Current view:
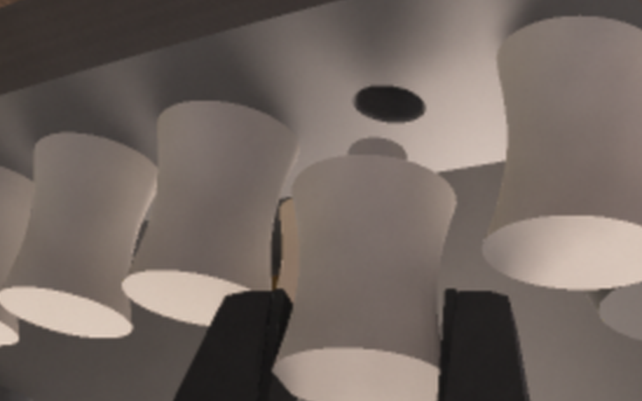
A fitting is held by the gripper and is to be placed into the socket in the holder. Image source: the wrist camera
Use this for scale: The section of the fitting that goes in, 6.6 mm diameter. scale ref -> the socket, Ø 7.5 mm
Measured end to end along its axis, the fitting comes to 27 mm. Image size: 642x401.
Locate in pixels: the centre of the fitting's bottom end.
(377, 152)
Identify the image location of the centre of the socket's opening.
(389, 104)
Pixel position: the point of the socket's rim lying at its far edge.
(386, 121)
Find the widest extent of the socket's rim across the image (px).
68 px
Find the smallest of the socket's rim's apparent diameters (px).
34 px
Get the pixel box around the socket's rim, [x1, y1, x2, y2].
[355, 86, 422, 121]
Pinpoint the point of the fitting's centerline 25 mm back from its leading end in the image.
(362, 367)
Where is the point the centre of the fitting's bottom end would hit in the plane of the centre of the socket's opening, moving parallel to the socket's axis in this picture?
(382, 114)
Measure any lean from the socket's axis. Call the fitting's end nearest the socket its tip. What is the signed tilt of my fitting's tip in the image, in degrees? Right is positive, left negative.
-2°
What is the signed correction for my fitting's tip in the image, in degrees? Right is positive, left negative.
2°
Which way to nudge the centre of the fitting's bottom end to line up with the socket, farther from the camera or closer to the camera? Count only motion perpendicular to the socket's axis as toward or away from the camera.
closer
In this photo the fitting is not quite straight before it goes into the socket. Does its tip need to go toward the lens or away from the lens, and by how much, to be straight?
Toward the lens, 5°
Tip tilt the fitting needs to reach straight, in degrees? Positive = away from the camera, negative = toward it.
-5°
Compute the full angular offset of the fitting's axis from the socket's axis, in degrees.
5°
